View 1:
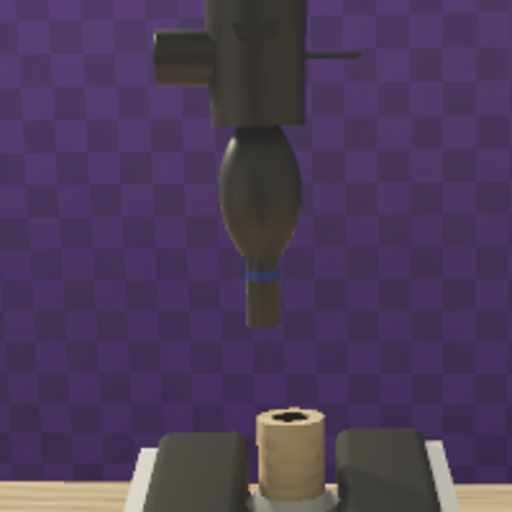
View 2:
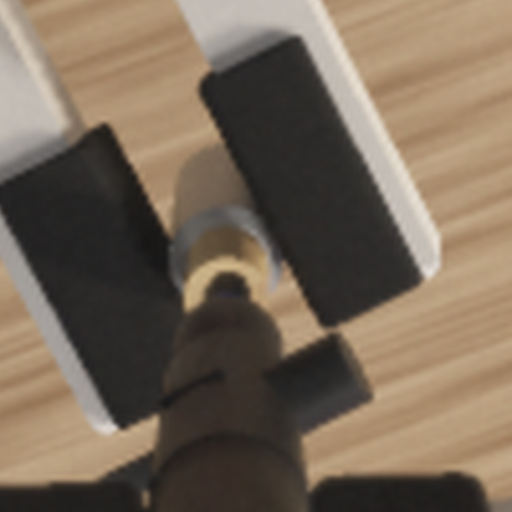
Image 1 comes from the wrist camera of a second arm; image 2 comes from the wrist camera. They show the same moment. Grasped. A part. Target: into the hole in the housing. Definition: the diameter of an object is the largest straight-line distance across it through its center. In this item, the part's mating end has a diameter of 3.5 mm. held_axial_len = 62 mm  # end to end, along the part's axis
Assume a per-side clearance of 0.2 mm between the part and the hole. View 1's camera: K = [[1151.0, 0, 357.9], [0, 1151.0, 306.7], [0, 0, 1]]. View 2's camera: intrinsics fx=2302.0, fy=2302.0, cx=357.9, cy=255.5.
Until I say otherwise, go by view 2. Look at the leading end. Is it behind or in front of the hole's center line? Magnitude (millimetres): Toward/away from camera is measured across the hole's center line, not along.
in front, 5.0 mm
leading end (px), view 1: (264, 325)
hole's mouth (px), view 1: (290, 416)
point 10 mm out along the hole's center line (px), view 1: (288, 326)
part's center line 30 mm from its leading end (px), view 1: (256, 29)
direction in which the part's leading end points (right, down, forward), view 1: [0.01, 0.99, 0.16]
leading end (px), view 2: (228, 289)
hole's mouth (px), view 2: (226, 298)
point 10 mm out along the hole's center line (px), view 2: (226, 342)
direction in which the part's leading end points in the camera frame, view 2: [-0.05, -0.34, 0.94]
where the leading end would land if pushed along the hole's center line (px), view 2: (228, 244)
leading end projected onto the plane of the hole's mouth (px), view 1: (267, 427)
